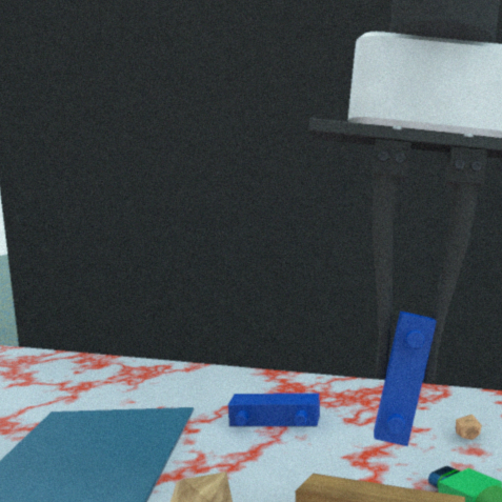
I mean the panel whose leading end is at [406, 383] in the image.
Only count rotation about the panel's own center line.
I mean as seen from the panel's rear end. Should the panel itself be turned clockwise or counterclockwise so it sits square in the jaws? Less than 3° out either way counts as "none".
clockwise
